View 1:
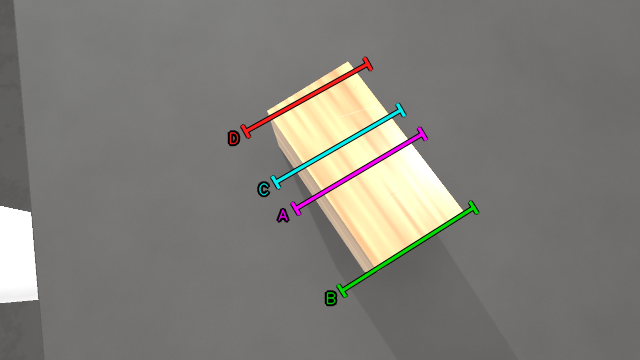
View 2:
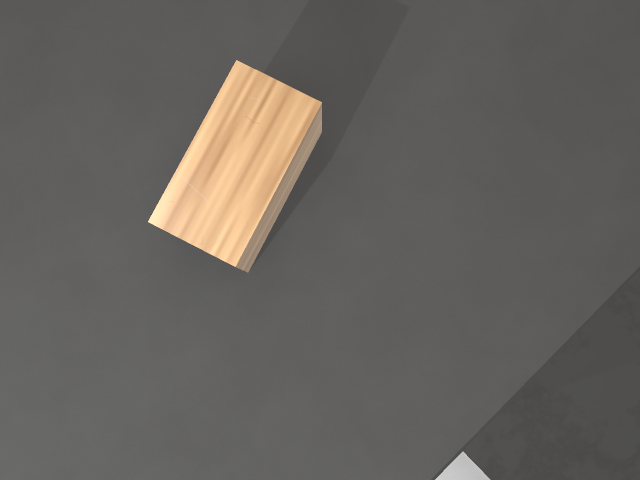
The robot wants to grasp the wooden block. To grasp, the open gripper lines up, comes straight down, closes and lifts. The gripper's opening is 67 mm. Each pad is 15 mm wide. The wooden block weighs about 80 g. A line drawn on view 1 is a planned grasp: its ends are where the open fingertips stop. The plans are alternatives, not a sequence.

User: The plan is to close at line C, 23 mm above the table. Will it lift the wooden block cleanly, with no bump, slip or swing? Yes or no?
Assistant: Yes

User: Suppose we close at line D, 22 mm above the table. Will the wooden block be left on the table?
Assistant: No.
